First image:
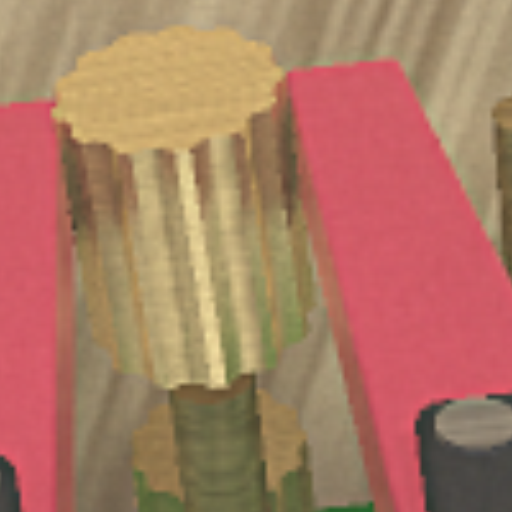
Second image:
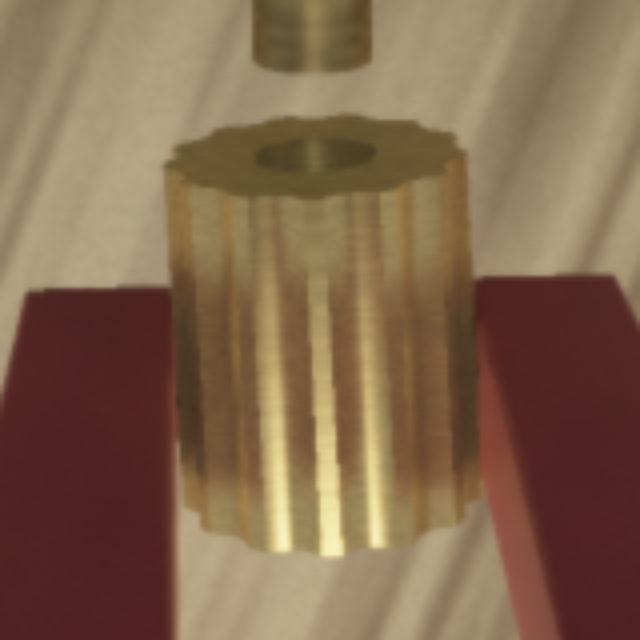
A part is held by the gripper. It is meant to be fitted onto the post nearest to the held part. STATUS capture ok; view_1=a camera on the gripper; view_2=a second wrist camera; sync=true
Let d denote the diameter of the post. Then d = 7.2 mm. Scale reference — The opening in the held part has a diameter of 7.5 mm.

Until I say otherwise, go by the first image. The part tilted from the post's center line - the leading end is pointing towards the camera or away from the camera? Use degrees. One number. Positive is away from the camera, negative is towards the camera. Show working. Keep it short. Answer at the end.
If it were straight, the part would be seen about 55° from end-on
It's seen about 53° from end-on
Its back end leans 55 - 53 = 2° towards the camera, so its leading end points away from the camera
Answer: +2
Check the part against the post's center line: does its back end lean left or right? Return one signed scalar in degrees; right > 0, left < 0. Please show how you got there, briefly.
Leading end at (203, 312)
20 mm back along its center line: (169, 98)
If it were straight, that would be at (176, 92)
The difference has a component of 7.8 px left
At about 12.77 px/mm, that's 7.8 / 12.77 = 0.6 mm
Its back end leans asin(0.6 / 20) = 2° that way, so its leading end points right
Answer: -2
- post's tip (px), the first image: (210, 375)
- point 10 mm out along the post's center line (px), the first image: (197, 269)
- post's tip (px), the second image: (312, 58)
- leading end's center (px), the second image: (314, 154)
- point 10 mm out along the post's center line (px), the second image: (316, 218)
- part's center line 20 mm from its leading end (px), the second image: (331, 473)
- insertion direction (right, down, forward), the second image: [-0.03, -0.99, -0.13]
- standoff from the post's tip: 6.0 mm
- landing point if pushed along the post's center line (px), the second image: (312, 58)
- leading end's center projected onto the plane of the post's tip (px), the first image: (210, 375)
